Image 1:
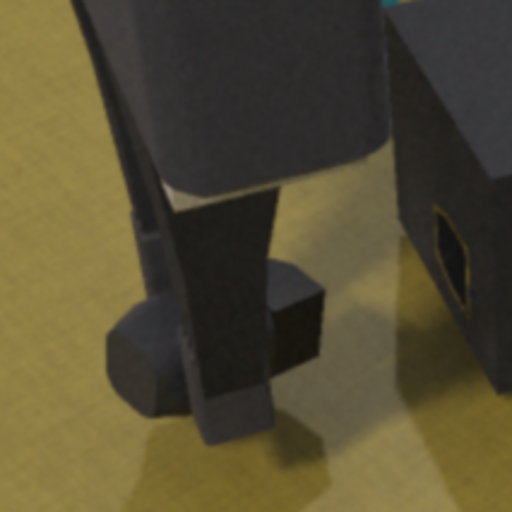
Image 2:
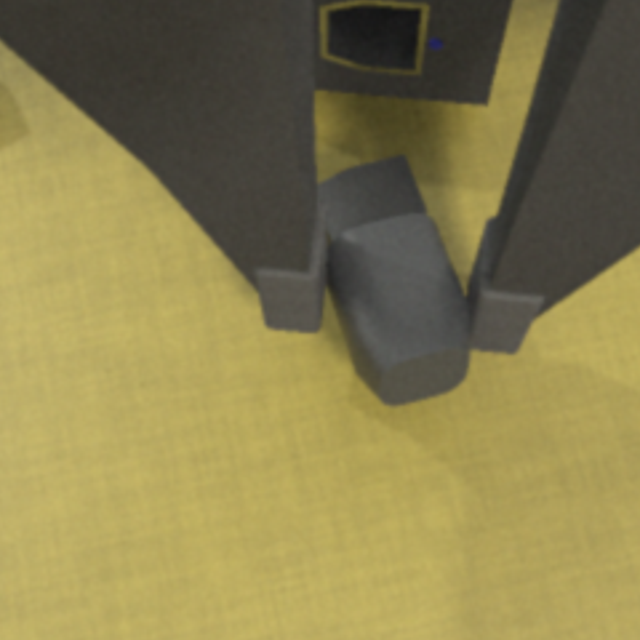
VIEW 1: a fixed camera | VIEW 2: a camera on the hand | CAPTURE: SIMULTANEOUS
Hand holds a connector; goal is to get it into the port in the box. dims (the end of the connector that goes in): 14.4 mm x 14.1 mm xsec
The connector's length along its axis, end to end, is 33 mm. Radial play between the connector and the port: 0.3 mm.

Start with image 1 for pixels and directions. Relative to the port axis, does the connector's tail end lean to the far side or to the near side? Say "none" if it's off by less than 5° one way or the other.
near side

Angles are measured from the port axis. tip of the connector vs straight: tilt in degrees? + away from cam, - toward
+23°

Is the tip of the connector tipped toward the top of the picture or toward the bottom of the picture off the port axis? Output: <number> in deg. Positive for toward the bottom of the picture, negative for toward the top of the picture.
-7

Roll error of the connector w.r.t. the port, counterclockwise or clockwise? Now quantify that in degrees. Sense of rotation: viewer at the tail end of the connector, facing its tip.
0°
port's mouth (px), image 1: x=452, y=257
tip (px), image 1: x=296, y=301
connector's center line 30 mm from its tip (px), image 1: x=146, y=366
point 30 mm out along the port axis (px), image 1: x=283, y=302
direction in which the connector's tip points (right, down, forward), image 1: [0.65, -0.34, 0.67]
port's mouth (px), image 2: x=372, y=37
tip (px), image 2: x=358, y=196
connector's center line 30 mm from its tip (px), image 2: x=418, y=360
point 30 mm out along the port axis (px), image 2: x=352, y=208
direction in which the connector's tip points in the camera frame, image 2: [-0.27, -0.89, 0.38]
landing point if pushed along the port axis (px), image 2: x=377, y=36
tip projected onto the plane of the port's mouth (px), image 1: x=453, y=259

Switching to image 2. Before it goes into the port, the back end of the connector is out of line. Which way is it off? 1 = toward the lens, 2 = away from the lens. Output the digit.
1

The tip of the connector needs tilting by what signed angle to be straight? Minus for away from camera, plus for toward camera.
+12°
